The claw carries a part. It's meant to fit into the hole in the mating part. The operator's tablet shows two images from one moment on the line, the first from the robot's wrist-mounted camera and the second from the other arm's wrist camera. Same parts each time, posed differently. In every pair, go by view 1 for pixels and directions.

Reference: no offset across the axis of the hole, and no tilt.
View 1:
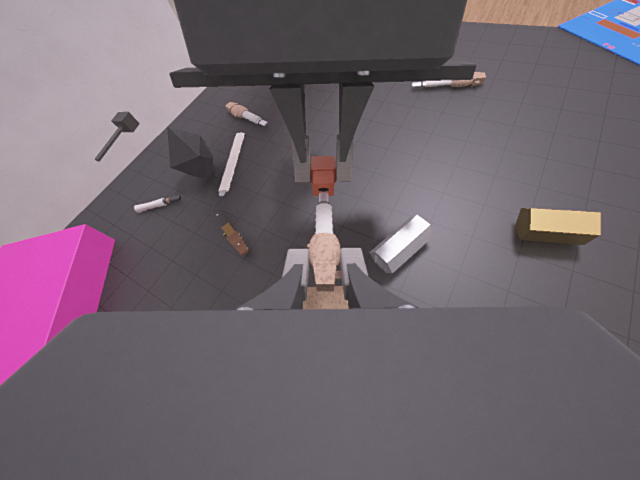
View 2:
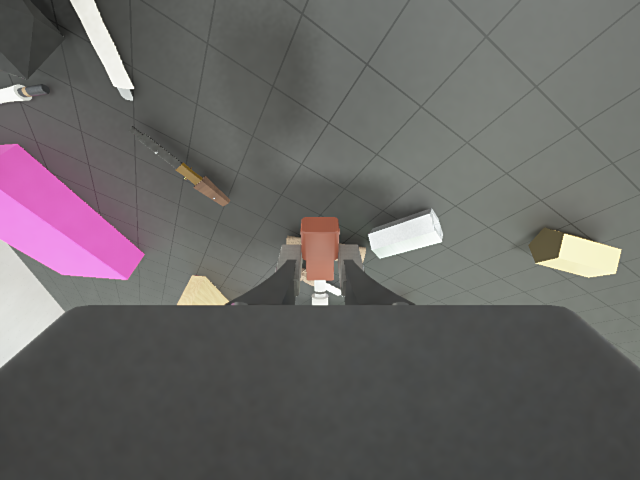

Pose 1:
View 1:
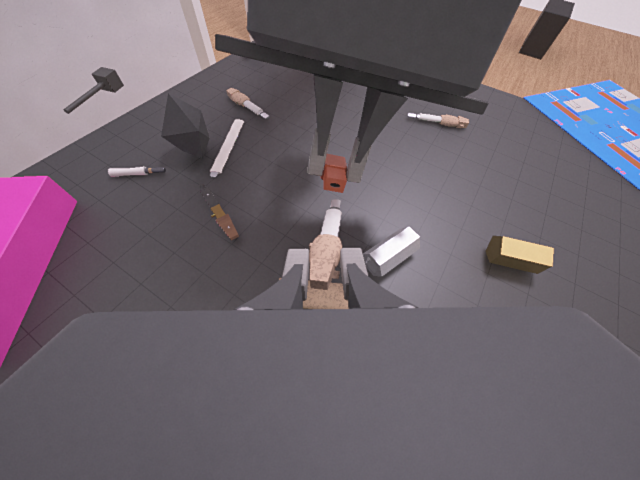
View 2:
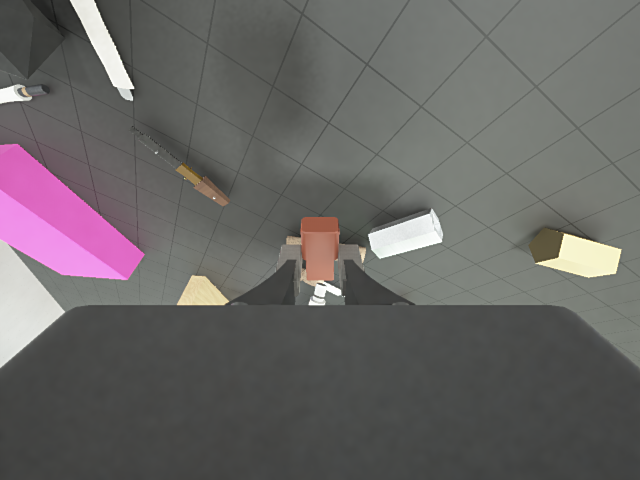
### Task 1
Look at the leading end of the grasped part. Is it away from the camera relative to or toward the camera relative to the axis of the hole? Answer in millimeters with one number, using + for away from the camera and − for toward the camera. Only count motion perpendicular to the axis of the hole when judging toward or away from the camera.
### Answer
3.3

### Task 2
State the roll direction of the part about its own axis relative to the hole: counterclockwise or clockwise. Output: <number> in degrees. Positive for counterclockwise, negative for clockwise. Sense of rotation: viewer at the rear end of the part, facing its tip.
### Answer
13

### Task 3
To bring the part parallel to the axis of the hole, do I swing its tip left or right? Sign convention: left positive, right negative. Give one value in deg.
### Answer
9
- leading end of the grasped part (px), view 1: (336, 200)
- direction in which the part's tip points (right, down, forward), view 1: [0.16, -0.65, 0.74]
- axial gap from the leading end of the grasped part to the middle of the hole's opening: 10.6 mm

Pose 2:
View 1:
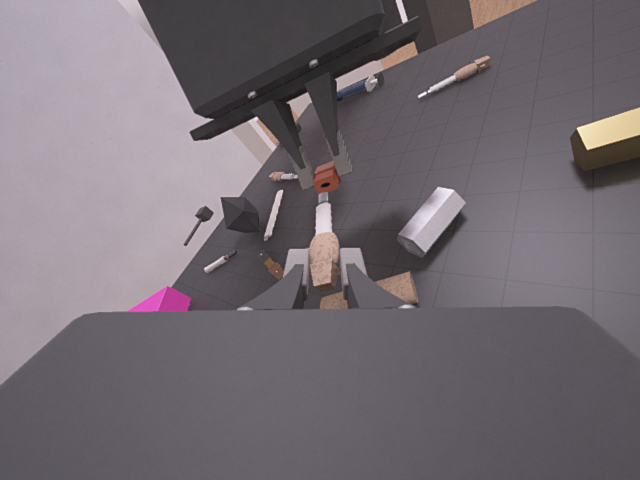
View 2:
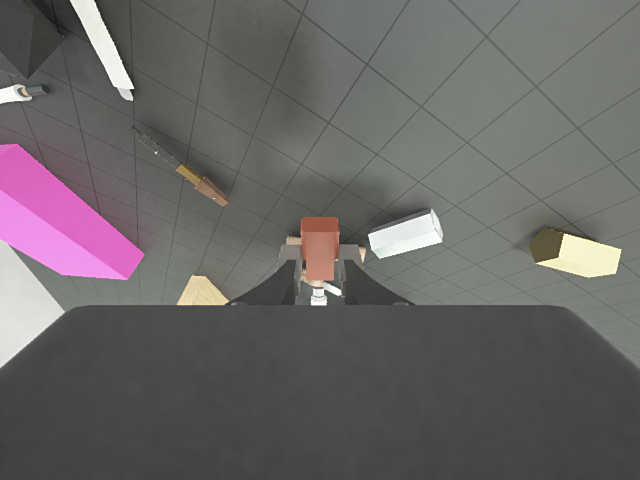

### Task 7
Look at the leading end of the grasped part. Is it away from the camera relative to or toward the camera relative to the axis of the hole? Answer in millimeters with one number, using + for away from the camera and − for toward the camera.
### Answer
1.1

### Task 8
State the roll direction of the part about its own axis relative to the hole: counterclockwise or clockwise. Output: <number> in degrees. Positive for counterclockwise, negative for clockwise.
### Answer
0

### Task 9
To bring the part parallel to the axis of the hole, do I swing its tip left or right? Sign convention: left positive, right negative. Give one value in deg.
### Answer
-10
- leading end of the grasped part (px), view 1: (323, 193)
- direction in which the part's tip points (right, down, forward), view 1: [0.00, -0.73, 0.69]
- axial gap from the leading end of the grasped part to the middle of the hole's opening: 10.7 mm

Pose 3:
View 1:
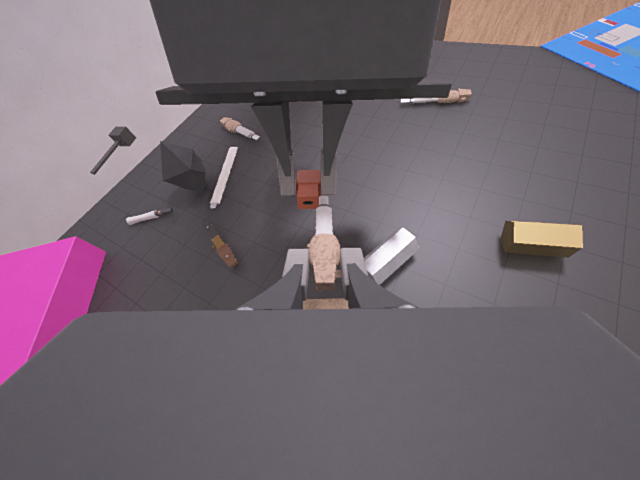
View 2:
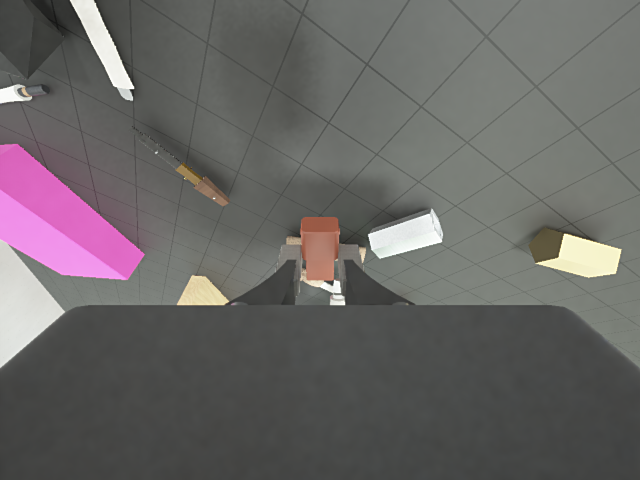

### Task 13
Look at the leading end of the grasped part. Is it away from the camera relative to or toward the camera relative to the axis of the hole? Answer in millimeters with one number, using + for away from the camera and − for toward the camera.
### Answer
-4.3

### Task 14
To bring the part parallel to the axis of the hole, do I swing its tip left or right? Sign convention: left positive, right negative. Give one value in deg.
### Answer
0
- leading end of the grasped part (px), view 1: (323, 197)
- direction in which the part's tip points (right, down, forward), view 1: [0.00, -0.69, 0.72]
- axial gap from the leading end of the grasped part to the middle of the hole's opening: 0.2 mm

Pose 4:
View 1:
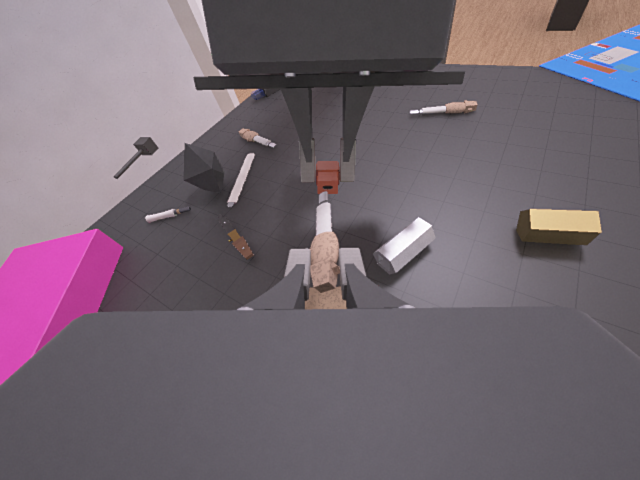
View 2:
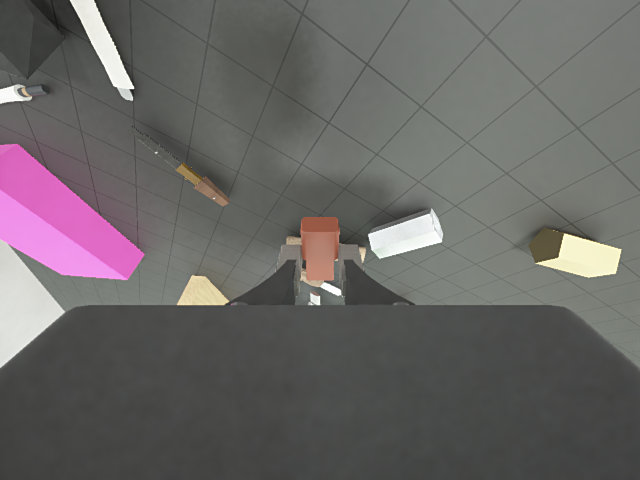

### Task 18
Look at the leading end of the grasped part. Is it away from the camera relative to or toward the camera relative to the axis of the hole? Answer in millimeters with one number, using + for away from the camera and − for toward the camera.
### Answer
-1.9

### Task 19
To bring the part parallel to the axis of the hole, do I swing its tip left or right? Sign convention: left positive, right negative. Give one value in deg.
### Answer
-1
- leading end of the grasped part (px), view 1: (323, 193)
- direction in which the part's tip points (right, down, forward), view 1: [0.00, -0.73, 0.69]
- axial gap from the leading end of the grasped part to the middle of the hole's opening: 11.4 mm

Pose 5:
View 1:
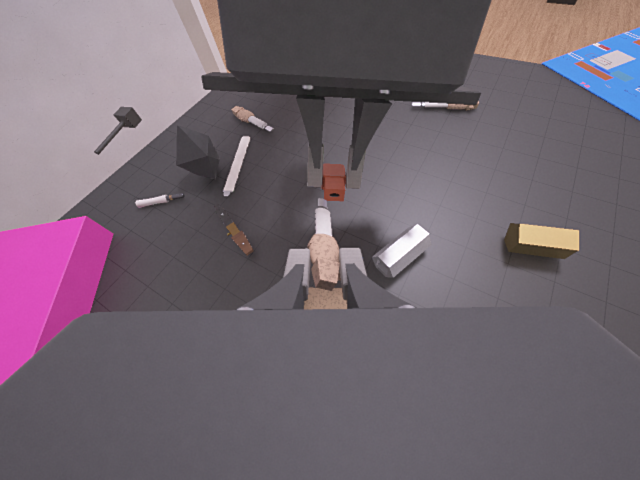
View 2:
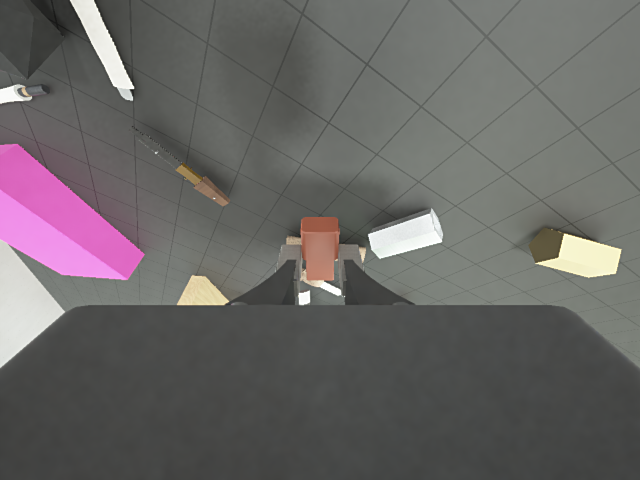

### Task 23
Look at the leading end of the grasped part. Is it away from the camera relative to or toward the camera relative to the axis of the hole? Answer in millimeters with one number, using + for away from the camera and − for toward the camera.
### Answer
-3.5

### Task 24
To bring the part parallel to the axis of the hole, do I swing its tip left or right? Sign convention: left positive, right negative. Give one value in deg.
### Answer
-1
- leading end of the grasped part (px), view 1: (322, 200)
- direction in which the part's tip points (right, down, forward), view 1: [-0.02, -0.66, 0.75]
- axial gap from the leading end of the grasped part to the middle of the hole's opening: 9.0 mm
